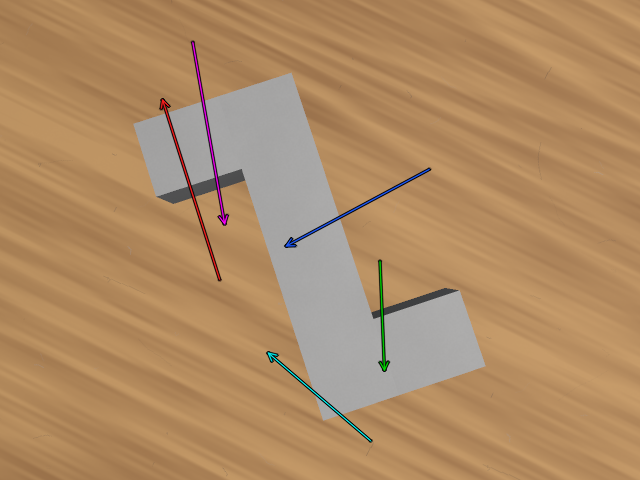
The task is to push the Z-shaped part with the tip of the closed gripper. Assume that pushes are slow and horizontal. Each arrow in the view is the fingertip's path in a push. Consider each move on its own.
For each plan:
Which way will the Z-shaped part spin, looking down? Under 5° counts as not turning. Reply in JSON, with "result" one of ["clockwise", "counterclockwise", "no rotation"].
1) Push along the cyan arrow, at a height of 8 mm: {"result": "clockwise"}
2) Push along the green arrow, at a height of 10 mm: {"result": "clockwise"}
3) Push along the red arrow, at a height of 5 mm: {"result": "clockwise"}
